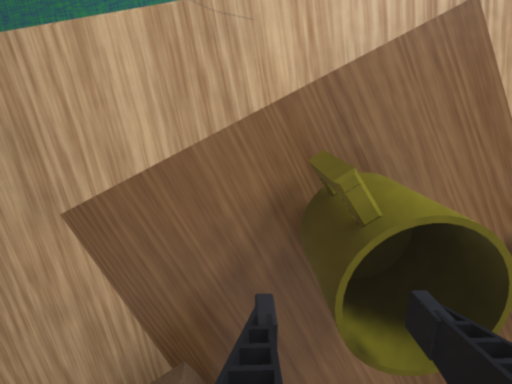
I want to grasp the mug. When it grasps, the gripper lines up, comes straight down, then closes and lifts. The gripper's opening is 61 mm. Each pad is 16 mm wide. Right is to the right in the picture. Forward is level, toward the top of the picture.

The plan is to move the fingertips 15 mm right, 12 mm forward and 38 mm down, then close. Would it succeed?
Yes.

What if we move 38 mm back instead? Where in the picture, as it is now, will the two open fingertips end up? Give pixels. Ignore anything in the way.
[271, 380] and [396, 377]

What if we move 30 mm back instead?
[271, 365] and [399, 362]

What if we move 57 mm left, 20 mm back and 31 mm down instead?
[162, 311] and [273, 308]
